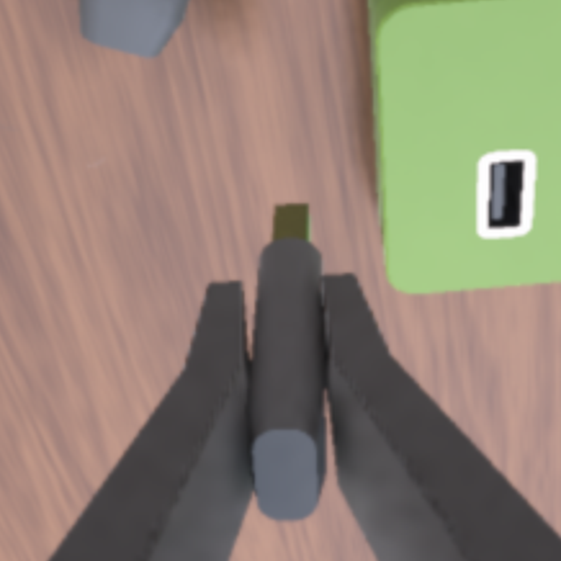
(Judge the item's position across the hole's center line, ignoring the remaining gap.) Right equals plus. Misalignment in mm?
-29 mm
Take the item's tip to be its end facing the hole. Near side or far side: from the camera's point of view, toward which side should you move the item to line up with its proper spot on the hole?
Far side
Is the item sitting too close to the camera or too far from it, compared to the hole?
Too close
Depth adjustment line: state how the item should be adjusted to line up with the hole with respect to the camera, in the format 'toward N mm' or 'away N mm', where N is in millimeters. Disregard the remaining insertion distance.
away 7 mm
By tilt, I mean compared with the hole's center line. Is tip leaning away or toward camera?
away
